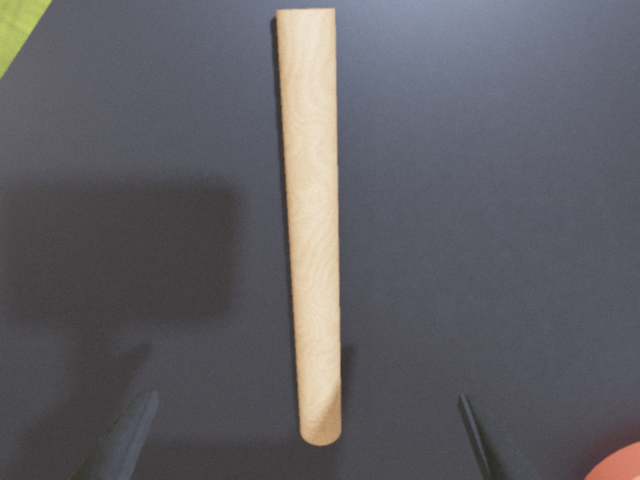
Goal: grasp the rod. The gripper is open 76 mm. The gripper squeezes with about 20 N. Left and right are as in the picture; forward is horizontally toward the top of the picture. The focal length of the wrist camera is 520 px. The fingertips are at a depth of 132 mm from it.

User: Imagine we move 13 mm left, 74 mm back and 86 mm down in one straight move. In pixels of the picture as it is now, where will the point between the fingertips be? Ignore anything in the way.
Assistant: (284, 392)

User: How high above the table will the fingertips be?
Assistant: 15 mm

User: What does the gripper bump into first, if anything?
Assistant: Nothing

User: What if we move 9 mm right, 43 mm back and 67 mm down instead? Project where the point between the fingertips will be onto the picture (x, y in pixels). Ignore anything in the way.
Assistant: (333, 364)

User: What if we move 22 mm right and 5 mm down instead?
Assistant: (392, 383)

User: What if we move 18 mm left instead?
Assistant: (239, 398)

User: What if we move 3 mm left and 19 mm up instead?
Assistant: (294, 458)

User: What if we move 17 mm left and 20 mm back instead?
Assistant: (245, 455)

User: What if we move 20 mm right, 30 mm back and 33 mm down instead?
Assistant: (371, 397)
